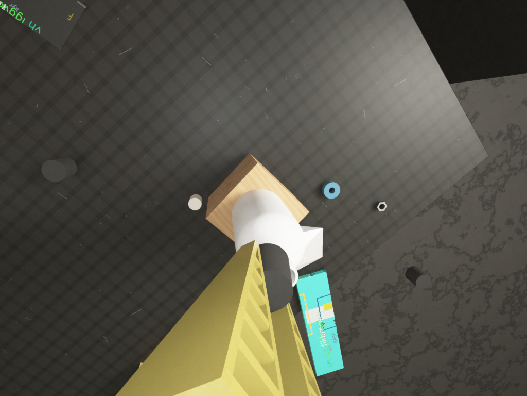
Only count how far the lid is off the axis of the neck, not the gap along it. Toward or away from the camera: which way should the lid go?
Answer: Away from the camera
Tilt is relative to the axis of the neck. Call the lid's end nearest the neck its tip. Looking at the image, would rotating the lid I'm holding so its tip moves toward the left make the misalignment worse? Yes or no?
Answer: No
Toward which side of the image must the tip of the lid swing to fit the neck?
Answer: Left
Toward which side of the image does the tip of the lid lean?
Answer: Right
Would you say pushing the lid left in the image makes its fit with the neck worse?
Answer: Yes
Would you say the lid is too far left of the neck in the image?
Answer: Yes
